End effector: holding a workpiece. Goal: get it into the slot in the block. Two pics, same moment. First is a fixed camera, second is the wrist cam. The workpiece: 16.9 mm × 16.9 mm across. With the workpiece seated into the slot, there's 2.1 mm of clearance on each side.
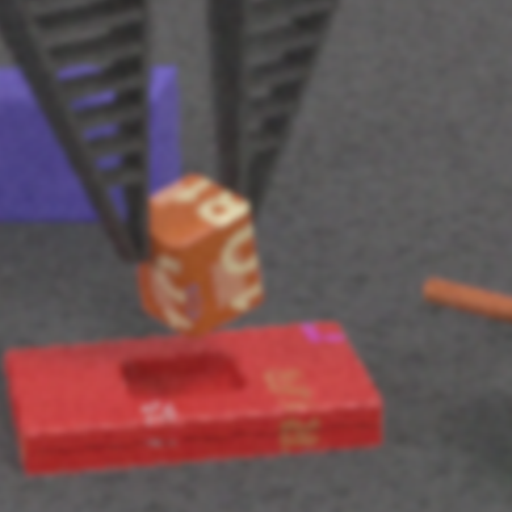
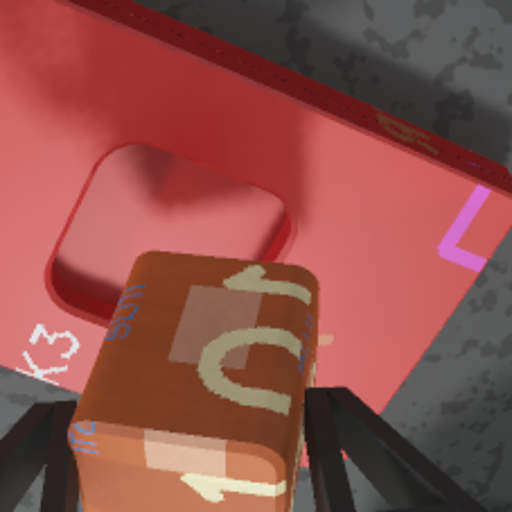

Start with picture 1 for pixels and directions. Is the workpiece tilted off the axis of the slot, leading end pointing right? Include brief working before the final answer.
Leading end at (203, 304)
20 mm back along its center line: (186, 213)
If it were straight, that would be at (200, 199)
The difference has a component of 14.2 px left
At about 5.68 px/mm, that's 14.2 / 5.68 = 2.5 mm
Its rear end leans asin(2.5 / 20) = 7° that way, so its leading end points right
=> yes

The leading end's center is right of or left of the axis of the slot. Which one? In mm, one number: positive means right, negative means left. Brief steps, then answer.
Leading end at (203, 304), slot at (182, 374)
Gap along the axis ≈ 12.2 mm
Pushed straight in, it lands at (205, 367)
Its miss has a component of 23.2 px right
Scale that way ≈ 5.52 px/mm
Offset = 23.2 / 5.52 = 4.2 mm
=> 4.2

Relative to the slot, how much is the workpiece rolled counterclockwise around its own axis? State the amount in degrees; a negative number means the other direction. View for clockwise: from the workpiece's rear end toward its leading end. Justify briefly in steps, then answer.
Across its leading end, its midline runs from (169, 324) to (237, 285)
Matched to the slot, that would run from (161, 314) to (245, 295)
So it's rolled about 28° counterclockwise
=> 28

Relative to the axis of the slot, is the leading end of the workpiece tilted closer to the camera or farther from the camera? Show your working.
If it were straight, the workpiece would be seen about 70° from end-on
It's seen about 55° from end-on
Its rear end leans 70 - 55 = 15° closer to the camera, so its leading end points farther from the camera
=> farther

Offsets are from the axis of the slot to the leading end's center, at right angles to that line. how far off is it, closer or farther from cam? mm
farther, 3.3 mm

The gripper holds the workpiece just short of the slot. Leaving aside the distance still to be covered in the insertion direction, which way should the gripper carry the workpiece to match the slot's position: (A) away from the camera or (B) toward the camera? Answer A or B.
B
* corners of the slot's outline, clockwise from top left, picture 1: (117, 359), (231, 350), (249, 390), (131, 400)
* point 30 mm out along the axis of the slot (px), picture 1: (177, 217)
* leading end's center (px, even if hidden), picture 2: (228, 321)
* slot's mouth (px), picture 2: (169, 256)
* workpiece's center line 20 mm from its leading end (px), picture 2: (180, 494)
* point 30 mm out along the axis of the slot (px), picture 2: (175, 459)
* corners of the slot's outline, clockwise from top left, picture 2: (115, 133), (307, 211), (215, 362), (36, 297)
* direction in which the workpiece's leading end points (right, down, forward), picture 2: [0.24, -0.54, 0.81]
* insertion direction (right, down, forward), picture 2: [-0.01, -0.42, 0.91]
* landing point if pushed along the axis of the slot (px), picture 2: (220, 251)

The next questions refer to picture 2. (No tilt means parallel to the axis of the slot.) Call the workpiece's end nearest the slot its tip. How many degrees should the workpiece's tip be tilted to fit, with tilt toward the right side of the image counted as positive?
-15°

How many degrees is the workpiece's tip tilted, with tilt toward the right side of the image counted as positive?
15°

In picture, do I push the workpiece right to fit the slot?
No

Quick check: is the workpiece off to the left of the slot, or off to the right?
It's off to the right.
